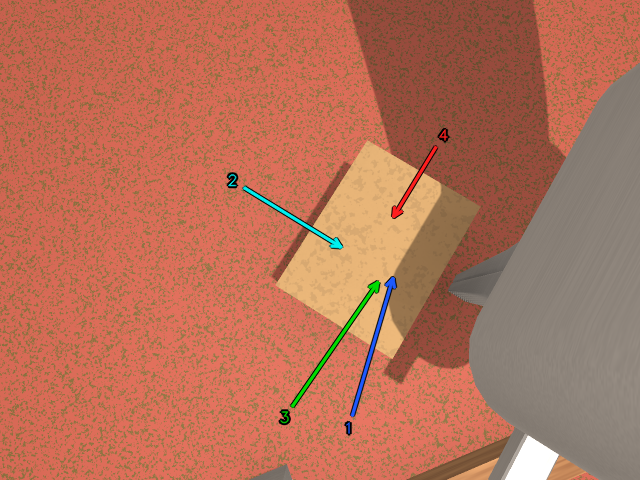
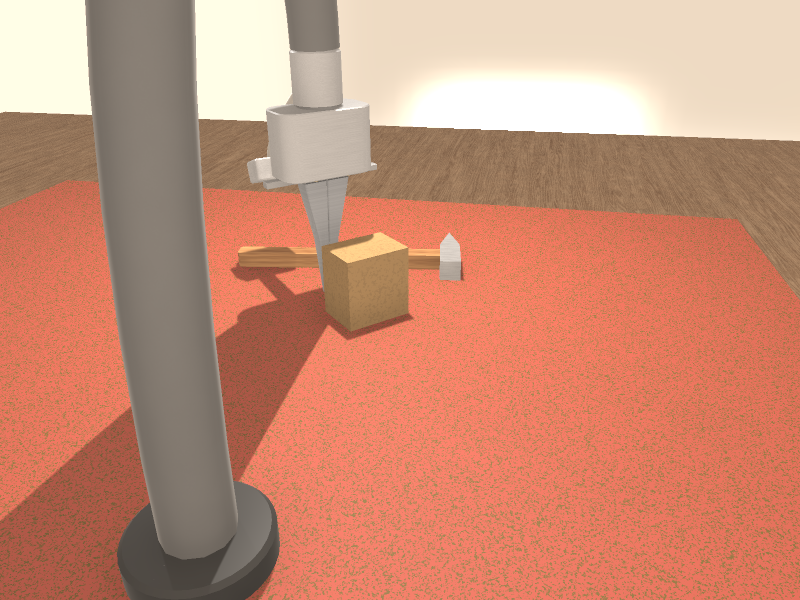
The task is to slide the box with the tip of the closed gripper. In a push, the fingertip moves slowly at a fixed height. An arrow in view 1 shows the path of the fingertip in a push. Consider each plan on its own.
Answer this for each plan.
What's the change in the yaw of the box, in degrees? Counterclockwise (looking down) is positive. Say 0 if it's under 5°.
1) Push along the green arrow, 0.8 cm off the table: 13
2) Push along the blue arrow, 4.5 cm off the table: 16
